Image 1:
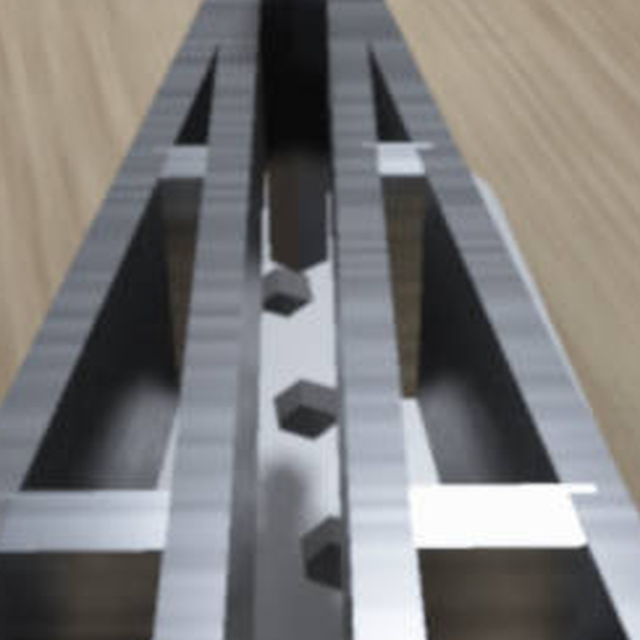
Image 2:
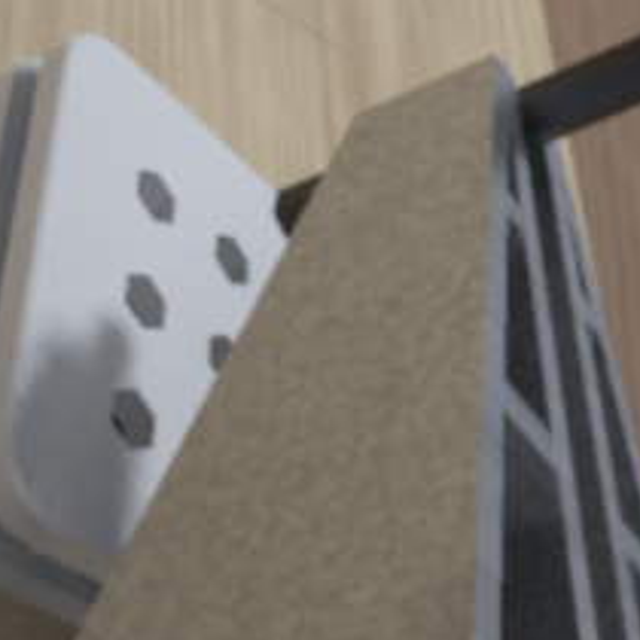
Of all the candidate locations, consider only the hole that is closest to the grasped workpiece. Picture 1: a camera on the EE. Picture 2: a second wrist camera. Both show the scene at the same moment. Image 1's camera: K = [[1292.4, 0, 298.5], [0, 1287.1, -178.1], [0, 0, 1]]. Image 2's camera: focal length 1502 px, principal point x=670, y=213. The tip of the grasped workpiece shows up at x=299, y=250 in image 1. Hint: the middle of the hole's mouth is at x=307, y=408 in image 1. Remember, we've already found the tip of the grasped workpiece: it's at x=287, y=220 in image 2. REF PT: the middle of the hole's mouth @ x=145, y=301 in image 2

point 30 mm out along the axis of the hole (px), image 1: x=302, y=123
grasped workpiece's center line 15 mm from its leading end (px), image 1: x=295, y=99
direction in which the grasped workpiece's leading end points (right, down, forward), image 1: [0.02, 0.89, 0.46]
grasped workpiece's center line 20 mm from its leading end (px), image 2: x=483, y=136
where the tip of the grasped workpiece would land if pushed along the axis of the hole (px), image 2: x=148, y=279
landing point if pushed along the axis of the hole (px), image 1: x=302, y=383
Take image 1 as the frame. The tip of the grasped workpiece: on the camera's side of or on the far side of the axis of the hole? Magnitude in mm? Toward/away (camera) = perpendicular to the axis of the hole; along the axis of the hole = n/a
2.5 mm to the far side
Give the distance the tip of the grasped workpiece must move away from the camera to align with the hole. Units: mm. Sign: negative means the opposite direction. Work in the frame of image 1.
-2.5
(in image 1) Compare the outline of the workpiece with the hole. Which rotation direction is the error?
Clockwise
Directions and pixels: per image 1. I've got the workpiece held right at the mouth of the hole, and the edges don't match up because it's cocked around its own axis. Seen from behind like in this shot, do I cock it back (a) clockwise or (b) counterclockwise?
b
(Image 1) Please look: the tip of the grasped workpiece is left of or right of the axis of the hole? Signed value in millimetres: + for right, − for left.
-0.4
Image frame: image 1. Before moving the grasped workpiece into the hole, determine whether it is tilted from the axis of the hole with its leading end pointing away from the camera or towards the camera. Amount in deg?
0°
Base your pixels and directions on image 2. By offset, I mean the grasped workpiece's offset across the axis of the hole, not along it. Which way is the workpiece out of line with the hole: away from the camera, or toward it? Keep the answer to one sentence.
It is out of line away from the camera.
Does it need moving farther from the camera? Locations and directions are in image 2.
No.
